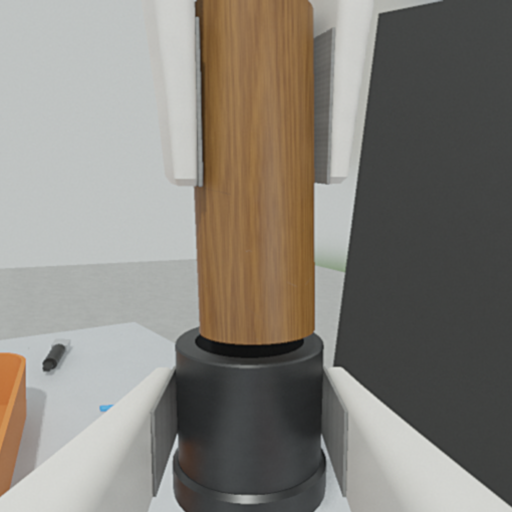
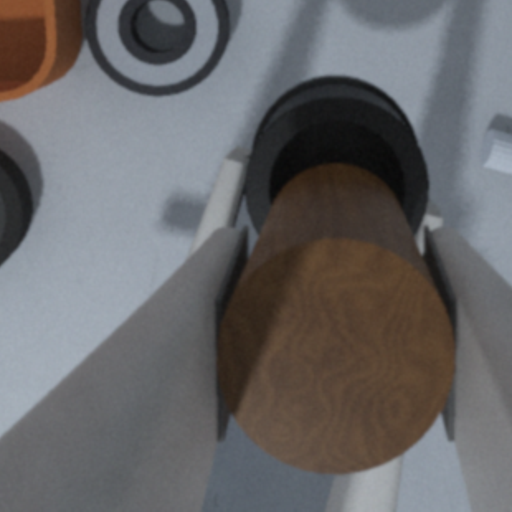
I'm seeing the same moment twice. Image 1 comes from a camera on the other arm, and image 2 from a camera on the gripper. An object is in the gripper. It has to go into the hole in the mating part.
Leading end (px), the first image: (257, 328)
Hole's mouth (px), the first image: (249, 339)
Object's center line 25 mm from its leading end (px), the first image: (254, 214)
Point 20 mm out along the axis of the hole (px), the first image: (249, 255)
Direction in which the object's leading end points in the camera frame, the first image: [0.03, 0.99, 0.16]
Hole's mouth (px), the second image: (337, 188)
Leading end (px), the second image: (336, 232)
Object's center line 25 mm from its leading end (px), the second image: (336, 265)
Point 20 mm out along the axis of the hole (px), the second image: (338, 213)
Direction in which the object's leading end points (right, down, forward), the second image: [-0.01, -0.03, 1.00]
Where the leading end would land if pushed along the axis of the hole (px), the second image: (335, 226)
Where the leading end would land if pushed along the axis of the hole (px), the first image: (257, 349)
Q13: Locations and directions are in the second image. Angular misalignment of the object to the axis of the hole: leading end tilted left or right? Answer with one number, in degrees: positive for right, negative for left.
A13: +0.7
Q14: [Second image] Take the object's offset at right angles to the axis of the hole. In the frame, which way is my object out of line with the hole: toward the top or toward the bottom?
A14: bottom
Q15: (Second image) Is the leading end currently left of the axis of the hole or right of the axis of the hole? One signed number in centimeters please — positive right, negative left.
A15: 0.0
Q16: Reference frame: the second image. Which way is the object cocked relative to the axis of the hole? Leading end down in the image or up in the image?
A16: Down
